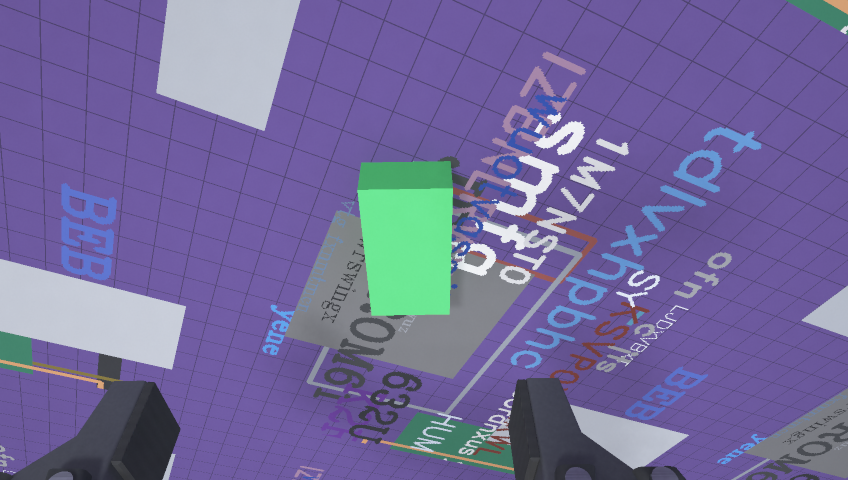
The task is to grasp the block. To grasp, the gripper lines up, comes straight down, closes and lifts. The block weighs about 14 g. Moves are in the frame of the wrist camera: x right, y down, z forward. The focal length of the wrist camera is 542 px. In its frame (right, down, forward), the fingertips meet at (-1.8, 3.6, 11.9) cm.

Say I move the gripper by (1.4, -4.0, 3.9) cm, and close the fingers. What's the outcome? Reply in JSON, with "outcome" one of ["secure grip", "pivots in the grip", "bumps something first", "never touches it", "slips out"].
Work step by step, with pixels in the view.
Open fingertips: (280, 228) and (537, 227)
Their height above the table: 0.6 cm
Way in: clear.
The fingers overlap it by 0.7 cm from their tips.
Width at the pads: 2.4 cm
Once gripped, the pads press on it head-on.
Weight: about 14 g
Center of mass: (408, 243), 0.6 cm horizontally from the middle of where it's gripped
The pads can hold that.
Answer: {"outcome": "secure grip"}

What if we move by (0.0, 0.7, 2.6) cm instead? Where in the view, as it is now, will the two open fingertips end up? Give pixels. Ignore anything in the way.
(215, 402) and (496, 400)

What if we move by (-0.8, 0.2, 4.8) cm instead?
(217, 363) and (460, 361)

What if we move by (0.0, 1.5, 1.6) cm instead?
(200, 445) and (501, 442)

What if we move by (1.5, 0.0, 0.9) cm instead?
(251, 394) and (570, 391)

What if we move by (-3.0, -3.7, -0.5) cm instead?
(16, 237) and (373, 235)

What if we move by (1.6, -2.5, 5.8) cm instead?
(300, 274) and (531, 273)
